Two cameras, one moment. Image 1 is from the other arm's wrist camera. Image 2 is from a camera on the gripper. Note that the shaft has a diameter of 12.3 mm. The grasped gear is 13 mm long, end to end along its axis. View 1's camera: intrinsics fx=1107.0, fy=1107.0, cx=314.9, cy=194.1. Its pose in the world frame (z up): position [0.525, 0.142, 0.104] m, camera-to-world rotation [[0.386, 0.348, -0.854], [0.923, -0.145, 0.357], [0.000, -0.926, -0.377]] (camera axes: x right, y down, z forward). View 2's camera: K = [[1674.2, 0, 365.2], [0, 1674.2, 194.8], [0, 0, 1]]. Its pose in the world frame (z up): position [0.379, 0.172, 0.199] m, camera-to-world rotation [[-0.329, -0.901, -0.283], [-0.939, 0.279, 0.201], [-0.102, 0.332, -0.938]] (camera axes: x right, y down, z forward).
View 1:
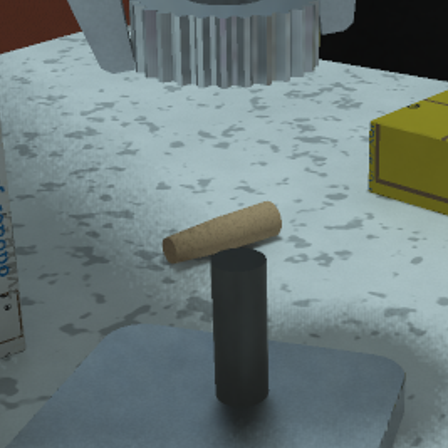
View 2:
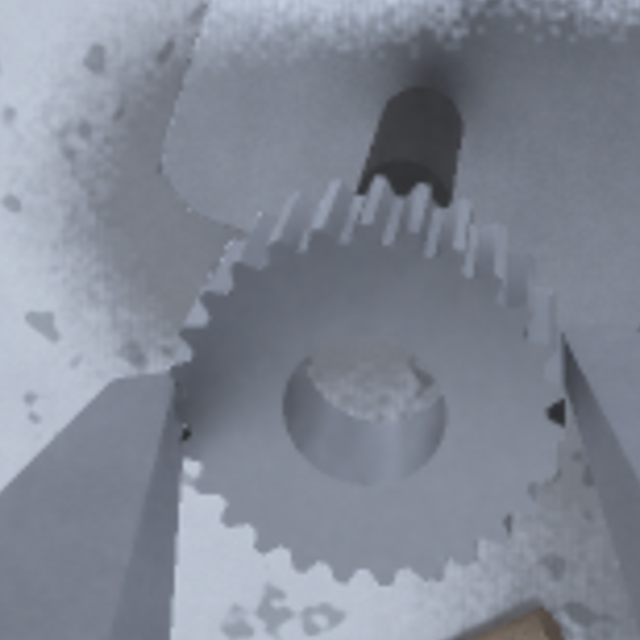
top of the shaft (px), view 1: [238, 259]
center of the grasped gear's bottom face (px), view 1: [226, 61]
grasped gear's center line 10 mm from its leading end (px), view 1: [225, 13]
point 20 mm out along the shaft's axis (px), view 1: [236, 174]
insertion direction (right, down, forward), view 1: [0.00, 0.93, 0.38]
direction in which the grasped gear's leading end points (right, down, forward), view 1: [-0.01, 0.93, 0.38]
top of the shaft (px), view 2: [402, 205]
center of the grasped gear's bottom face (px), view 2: [379, 353]
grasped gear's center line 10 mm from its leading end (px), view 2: [368, 396]
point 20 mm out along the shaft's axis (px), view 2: [388, 263]
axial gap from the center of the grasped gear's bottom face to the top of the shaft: 44.9 mm
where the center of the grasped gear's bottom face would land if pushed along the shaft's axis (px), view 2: [412, 205]
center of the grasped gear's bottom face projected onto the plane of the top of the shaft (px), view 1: [232, 260]

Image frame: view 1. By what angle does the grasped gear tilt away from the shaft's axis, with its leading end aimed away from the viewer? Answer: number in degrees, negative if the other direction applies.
0
